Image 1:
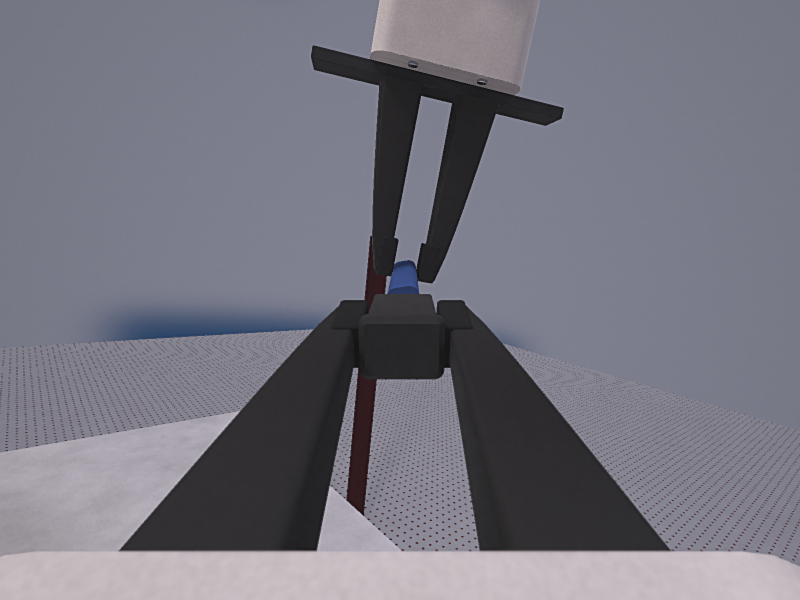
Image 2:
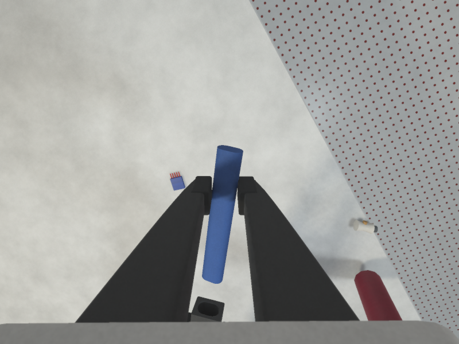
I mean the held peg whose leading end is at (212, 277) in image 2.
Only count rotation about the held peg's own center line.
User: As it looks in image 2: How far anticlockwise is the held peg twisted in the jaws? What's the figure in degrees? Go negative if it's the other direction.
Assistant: -19
